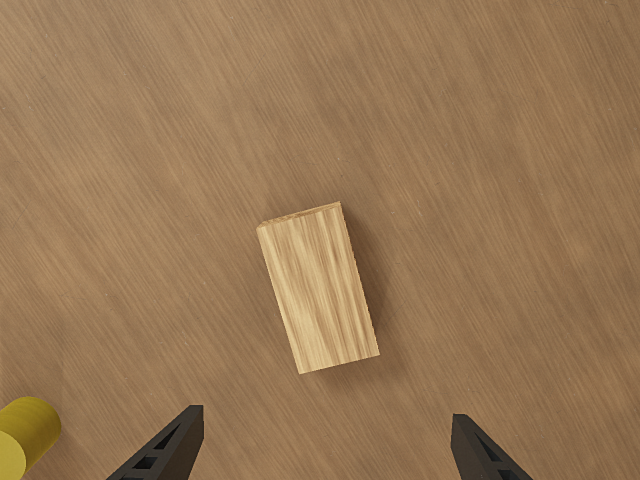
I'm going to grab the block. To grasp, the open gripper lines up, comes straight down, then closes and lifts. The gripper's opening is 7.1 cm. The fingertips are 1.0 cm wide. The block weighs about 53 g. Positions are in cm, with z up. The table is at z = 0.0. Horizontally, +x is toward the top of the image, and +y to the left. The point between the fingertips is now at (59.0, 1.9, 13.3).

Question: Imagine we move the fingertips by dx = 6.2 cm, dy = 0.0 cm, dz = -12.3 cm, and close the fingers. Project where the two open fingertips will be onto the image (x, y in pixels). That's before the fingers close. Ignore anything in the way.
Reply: (262, 180) and (398, 183)

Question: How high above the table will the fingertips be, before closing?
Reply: 0.9 cm

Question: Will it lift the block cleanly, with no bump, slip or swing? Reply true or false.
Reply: false

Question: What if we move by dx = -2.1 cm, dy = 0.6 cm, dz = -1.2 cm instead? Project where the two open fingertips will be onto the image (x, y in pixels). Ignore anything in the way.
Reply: (198, 459) and (420, 467)

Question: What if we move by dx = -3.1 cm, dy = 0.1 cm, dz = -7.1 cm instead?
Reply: (246, 395) and (405, 401)

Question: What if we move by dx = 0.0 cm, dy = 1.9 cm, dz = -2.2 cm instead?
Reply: (164, 384) and (376, 391)

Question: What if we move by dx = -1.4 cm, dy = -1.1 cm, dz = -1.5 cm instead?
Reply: (250, 436) and (471, 444)

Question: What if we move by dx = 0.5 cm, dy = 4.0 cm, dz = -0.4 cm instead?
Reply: (73, 394) and (311, 402)

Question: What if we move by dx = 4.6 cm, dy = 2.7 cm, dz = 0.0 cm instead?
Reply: (99, 266) and (360, 273)

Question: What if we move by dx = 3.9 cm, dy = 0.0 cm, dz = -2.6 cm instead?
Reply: (219, 266) and (438, 272)
